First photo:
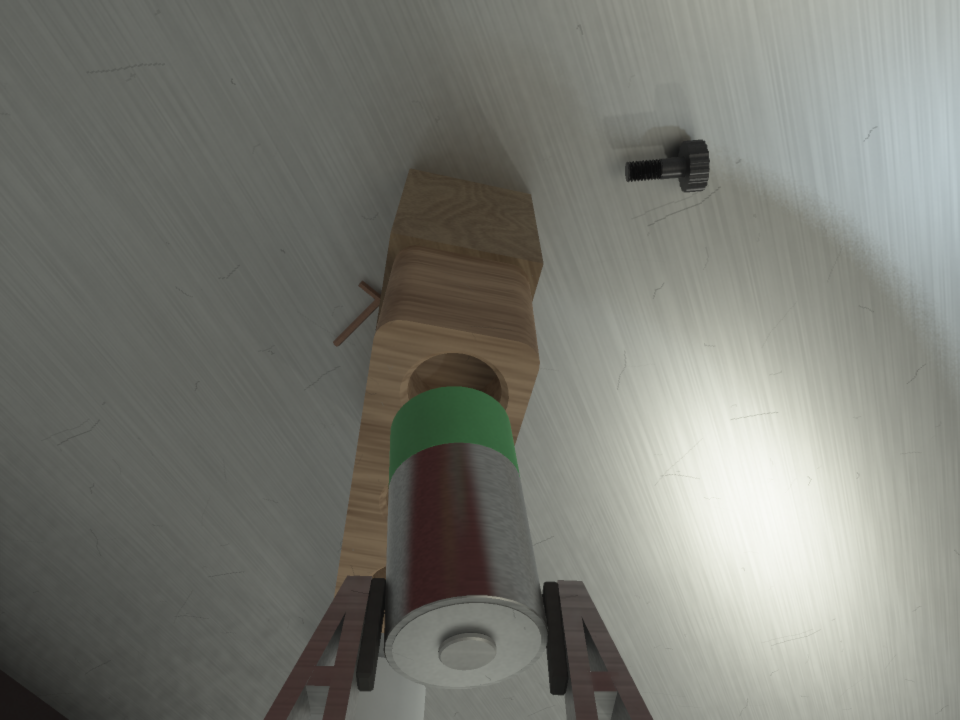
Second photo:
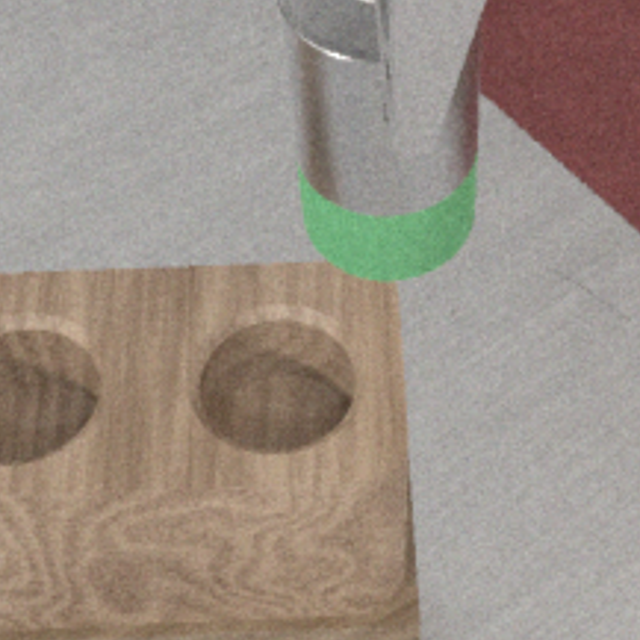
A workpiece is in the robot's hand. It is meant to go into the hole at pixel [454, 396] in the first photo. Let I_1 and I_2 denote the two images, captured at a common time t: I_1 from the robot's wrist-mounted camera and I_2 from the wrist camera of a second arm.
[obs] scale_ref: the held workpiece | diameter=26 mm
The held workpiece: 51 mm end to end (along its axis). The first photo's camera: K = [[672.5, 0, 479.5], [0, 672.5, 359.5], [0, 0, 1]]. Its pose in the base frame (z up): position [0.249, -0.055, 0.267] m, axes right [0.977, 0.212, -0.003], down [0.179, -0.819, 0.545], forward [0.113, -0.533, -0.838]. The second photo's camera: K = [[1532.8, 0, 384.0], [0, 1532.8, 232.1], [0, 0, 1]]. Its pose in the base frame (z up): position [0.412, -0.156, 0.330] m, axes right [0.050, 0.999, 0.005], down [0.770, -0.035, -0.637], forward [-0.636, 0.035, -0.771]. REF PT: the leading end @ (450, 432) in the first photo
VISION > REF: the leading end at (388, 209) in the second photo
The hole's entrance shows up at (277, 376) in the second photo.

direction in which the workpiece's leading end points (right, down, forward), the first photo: [-0.09, -0.59, 0.80]
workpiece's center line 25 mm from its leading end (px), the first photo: (457, 522)
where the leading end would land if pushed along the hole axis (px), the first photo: (456, 338)
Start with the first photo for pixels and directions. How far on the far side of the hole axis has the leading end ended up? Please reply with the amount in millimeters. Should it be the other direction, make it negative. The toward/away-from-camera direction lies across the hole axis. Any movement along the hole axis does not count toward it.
-19
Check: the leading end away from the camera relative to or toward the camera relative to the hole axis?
toward
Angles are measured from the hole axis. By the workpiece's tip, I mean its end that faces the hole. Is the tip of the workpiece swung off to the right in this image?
No.
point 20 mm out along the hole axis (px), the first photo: (451, 443)
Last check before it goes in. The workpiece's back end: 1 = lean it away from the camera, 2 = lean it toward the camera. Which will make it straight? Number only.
2
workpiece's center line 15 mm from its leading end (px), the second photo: (386, 150)
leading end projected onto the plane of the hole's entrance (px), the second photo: (387, 357)
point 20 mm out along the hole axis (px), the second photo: (271, 305)
